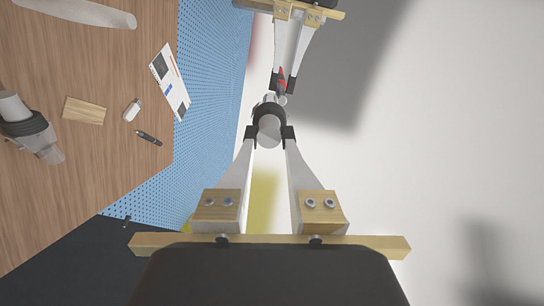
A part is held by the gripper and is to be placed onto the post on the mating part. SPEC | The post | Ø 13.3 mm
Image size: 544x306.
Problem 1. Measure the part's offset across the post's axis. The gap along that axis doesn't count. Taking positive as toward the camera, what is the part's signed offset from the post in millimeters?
+3.4 mm
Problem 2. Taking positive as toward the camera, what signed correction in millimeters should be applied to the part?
-3.4 mm
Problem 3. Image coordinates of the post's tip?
(281, 101)
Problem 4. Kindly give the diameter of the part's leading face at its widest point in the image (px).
15 px
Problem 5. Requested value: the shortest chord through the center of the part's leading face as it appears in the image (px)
15 px
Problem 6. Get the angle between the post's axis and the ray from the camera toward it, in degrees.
20.6°
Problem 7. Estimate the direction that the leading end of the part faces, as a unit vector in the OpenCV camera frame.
[0.02, -0.55, 0.83]
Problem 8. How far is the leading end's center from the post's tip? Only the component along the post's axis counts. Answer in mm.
Hard to tell from this far: probably 0 to 19 mm. A closer look would help.
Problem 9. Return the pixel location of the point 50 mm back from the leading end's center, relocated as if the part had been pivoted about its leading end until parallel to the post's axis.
(270, 118)
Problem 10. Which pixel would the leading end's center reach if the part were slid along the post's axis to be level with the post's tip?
(270, 99)
